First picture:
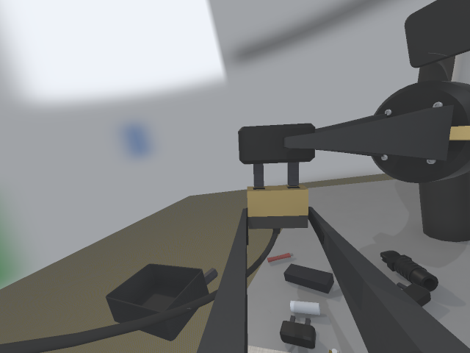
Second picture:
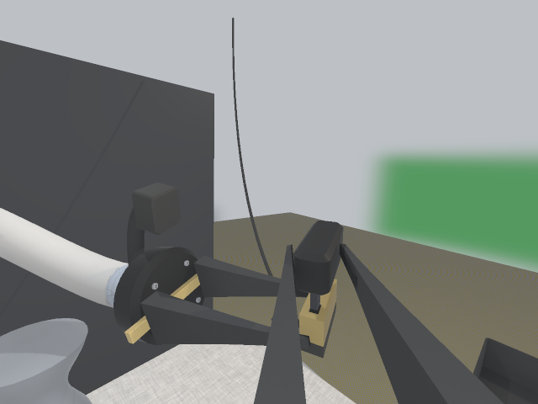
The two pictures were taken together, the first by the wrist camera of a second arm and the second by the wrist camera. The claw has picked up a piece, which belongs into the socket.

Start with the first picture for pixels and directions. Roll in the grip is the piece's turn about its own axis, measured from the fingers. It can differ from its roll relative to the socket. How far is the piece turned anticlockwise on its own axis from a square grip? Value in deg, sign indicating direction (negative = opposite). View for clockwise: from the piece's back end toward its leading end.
-23
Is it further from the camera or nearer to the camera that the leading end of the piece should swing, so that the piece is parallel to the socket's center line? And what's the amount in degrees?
0°
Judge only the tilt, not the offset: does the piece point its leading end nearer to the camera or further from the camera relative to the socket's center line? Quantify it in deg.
0°
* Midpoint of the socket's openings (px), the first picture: [276, 187]
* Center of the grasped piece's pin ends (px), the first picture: [275, 186]
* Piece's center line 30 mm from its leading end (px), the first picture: [275, 138]
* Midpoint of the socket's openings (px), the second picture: [320, 295]
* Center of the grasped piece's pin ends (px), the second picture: [320, 293]
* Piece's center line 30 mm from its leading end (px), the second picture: [320, 248]
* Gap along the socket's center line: 1.3 mm
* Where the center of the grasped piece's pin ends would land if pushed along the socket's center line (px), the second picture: [320, 295]
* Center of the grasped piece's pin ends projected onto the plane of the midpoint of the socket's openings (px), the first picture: [275, 187]
